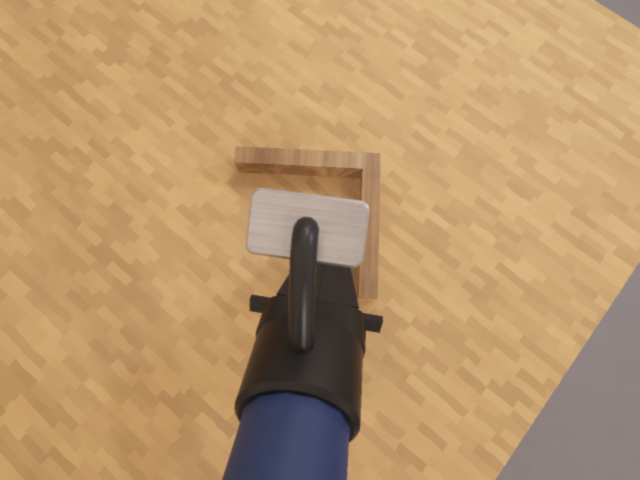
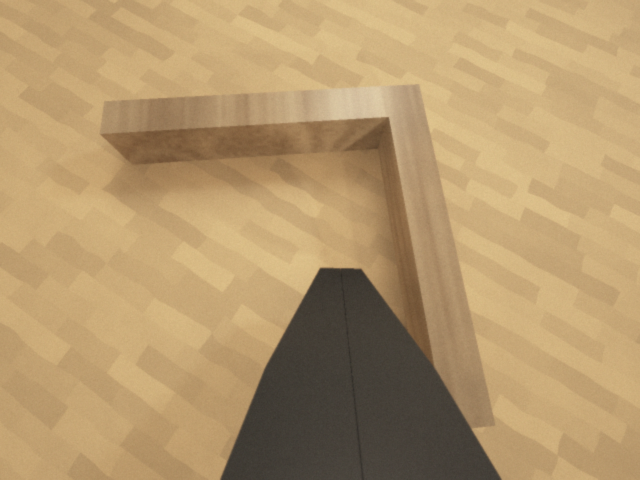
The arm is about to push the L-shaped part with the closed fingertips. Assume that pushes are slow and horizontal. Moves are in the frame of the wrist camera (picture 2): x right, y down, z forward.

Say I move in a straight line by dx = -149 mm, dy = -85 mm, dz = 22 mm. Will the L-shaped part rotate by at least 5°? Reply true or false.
false

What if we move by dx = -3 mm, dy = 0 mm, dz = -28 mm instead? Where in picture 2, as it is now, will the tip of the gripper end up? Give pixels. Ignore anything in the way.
[333, 295]
